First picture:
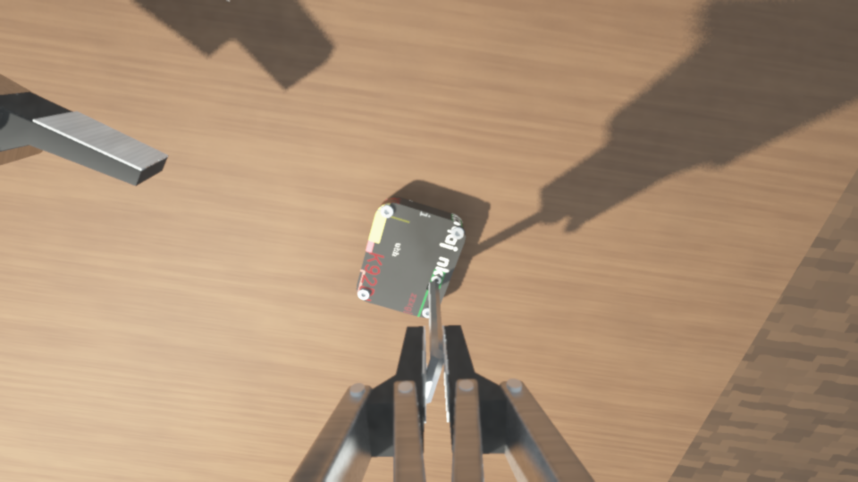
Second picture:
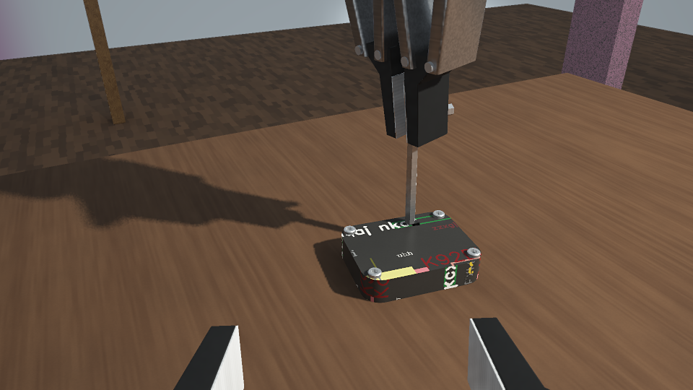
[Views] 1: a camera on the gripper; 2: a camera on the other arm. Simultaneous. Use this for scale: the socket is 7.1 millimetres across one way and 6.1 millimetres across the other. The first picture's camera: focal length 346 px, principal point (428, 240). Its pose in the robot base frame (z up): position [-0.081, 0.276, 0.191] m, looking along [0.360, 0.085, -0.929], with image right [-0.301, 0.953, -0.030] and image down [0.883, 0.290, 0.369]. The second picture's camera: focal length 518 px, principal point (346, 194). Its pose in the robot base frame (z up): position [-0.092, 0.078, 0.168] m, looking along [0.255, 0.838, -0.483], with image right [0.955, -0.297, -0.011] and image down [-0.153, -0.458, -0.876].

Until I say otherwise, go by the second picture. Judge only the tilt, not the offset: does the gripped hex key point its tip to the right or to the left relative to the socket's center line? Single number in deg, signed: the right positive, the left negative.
1

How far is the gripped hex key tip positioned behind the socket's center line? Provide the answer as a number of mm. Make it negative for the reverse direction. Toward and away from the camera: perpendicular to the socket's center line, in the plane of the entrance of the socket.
-1

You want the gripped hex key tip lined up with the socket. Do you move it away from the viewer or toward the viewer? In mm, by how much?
away, 1 mm

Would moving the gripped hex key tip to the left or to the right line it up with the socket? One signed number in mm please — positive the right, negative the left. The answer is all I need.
3

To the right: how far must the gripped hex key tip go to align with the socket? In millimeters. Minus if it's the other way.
3

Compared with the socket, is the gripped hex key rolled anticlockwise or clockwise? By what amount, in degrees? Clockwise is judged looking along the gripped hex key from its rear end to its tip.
anticlockwise, 4°

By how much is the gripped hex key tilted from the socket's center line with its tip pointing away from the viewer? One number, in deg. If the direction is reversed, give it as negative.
-2
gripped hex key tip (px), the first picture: (433, 284)
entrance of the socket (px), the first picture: (432, 288)
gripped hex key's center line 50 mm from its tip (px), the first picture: (436, 340)
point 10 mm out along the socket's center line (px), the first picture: (431, 296)
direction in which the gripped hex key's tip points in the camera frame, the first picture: [-0.01, -0.38, 0.92]
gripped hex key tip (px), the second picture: (409, 222)
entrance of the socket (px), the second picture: (414, 222)
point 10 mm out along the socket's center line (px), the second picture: (415, 207)
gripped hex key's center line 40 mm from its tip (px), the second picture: (412, 155)
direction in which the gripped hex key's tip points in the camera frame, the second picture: [0.02, 0.89, 0.45]
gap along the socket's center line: 1 mm
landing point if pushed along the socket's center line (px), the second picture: (409, 223)
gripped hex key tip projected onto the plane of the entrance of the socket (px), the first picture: (433, 284)
